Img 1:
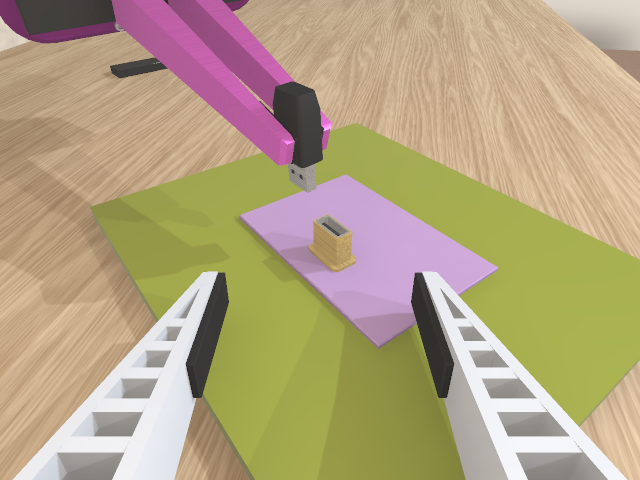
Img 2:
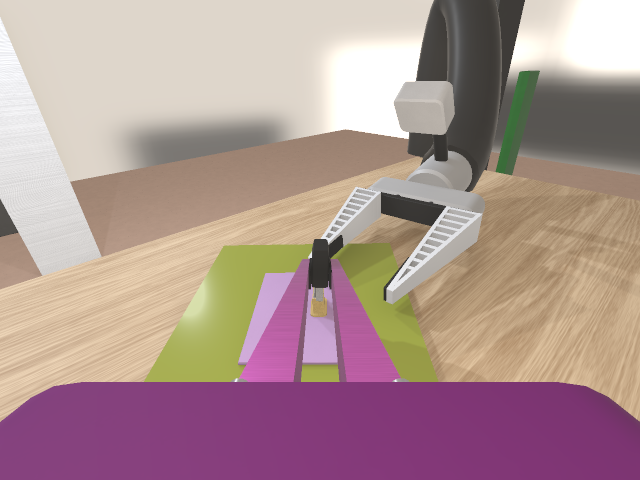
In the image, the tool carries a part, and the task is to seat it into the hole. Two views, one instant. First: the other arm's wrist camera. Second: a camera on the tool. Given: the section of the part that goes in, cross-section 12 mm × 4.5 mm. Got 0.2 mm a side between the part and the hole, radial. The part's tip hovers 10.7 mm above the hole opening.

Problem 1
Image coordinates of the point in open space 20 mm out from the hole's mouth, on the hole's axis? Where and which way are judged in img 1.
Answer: [333, 180]
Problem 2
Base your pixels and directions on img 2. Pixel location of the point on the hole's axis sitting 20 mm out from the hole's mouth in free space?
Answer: [317, 268]
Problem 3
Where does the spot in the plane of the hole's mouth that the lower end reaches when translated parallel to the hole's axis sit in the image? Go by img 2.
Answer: [319, 308]
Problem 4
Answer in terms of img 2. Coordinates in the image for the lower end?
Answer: [319, 295]
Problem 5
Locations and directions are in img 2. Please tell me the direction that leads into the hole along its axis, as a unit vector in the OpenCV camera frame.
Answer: [0.03, 0.88, 0.47]
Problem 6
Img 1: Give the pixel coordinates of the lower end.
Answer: [302, 184]
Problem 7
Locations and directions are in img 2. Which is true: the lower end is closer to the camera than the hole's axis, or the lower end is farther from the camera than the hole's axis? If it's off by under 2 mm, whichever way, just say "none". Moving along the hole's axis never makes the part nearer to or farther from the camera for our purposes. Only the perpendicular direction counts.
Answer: closer
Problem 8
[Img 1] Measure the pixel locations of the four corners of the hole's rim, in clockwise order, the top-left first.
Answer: [317, 220], [327, 216], [347, 231], [337, 236]
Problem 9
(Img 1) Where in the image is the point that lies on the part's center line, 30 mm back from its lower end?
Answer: [296, 110]
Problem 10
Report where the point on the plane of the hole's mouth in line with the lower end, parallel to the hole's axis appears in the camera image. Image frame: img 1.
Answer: [303, 207]
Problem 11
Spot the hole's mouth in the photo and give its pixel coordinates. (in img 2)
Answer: [318, 291]
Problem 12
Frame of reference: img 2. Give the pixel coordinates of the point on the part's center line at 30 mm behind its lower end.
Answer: [320, 255]
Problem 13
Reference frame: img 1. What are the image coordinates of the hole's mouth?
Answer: [332, 226]
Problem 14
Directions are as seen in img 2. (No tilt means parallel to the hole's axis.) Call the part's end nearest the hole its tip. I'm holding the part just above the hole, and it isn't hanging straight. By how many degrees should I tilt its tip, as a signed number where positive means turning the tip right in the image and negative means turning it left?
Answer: 3°
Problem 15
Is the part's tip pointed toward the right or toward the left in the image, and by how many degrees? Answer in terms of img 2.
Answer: Toward the left, 3°
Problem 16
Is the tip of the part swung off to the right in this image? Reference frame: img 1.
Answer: Yes.
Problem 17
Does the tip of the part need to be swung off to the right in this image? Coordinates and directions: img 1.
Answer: No.
